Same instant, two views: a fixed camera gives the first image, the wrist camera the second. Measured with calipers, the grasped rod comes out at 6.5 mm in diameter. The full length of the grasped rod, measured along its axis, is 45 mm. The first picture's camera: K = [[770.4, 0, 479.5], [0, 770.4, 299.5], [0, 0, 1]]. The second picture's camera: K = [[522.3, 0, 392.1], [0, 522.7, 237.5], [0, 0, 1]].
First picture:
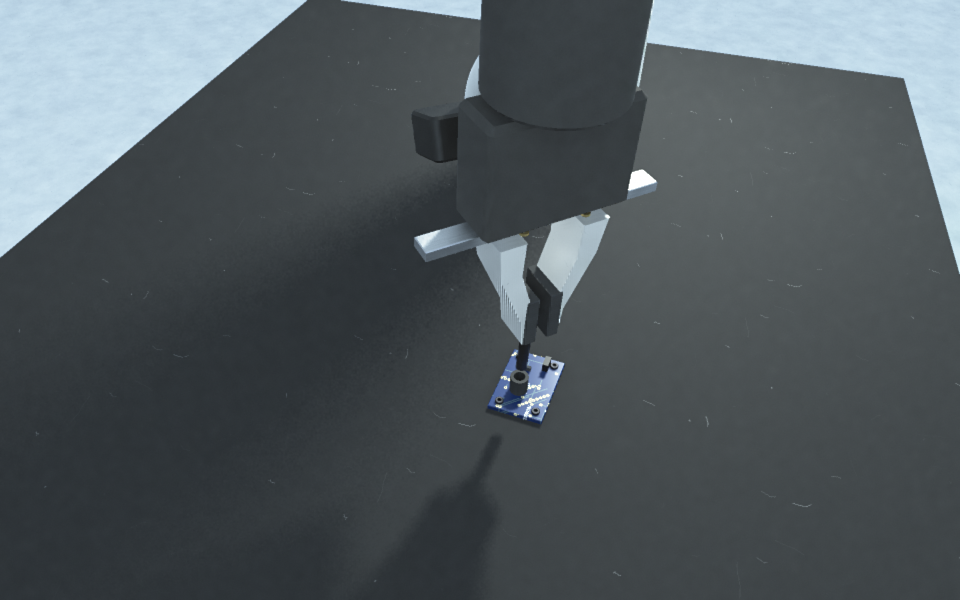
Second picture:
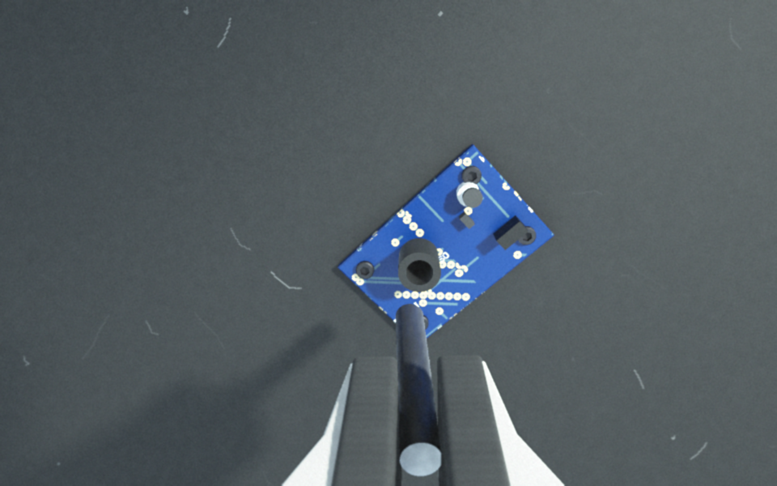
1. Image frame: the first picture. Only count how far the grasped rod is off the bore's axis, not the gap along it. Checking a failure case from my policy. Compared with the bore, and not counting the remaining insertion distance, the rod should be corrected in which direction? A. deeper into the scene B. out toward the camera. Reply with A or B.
A
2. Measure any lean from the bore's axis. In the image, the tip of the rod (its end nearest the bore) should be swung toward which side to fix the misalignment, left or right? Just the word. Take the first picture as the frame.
right
